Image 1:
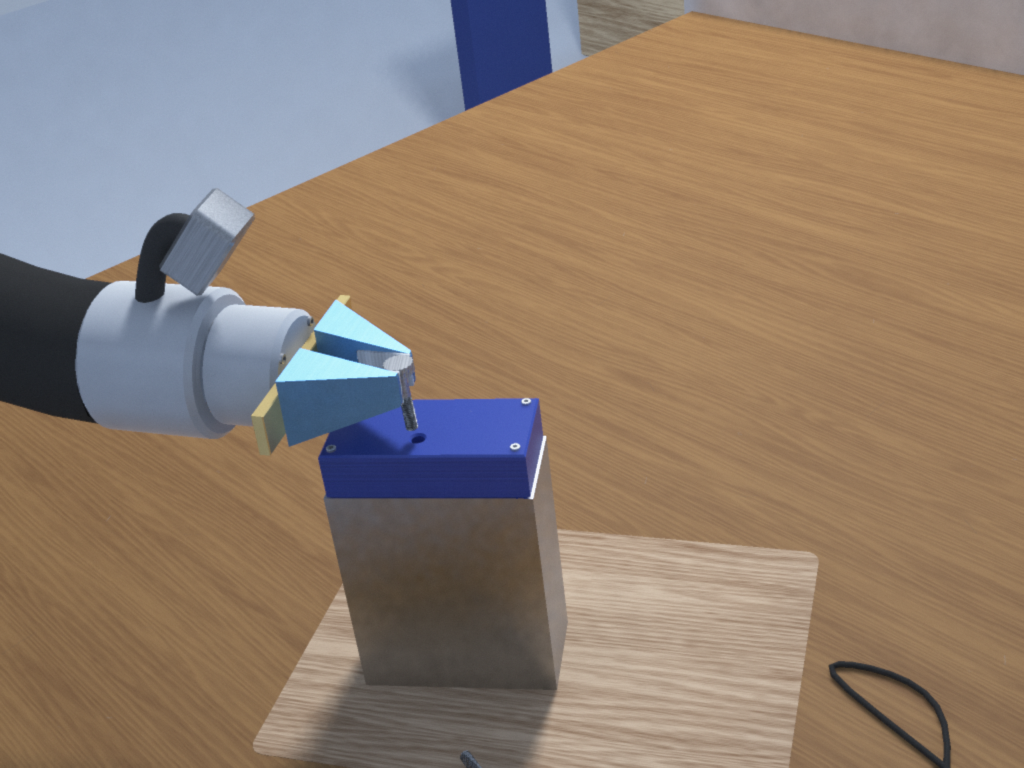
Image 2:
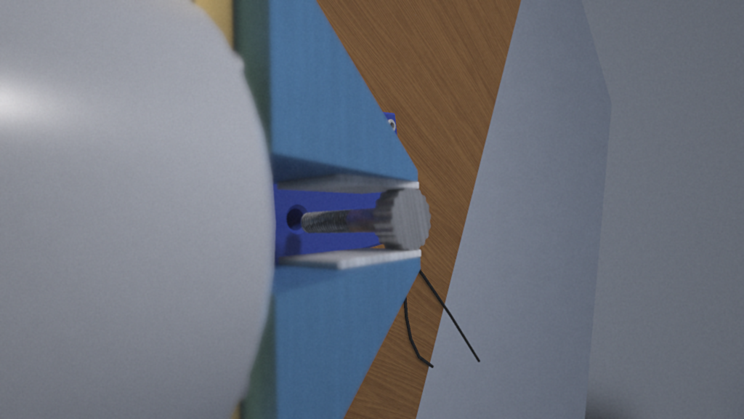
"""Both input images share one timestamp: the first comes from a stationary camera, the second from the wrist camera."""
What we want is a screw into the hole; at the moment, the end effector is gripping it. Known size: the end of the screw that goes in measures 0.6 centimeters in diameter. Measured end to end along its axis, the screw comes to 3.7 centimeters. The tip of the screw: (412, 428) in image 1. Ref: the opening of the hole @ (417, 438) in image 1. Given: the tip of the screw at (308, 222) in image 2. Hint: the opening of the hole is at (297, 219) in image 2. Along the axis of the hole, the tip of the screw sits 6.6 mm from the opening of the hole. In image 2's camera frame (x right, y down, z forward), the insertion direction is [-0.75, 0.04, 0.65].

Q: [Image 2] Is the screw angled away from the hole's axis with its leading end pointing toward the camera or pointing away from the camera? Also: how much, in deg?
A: 2° away
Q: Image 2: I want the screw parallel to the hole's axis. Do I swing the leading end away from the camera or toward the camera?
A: Toward
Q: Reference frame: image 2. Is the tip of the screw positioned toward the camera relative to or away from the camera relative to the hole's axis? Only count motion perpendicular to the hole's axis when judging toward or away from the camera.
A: Toward
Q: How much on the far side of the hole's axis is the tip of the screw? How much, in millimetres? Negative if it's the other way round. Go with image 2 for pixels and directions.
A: -1.5
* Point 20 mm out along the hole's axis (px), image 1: (411, 403)
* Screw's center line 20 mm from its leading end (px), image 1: (404, 393)
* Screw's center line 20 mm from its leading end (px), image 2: (358, 220)
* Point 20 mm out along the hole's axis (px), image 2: (345, 217)
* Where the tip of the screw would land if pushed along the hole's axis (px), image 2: (294, 223)
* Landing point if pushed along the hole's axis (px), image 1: (414, 439)
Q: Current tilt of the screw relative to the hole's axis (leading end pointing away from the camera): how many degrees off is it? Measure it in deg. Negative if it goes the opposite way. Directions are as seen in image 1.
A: -1
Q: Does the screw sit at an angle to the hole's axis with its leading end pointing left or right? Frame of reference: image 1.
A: Right
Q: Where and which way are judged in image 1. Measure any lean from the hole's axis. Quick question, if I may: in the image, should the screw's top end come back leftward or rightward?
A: It should come back 2° rightward.
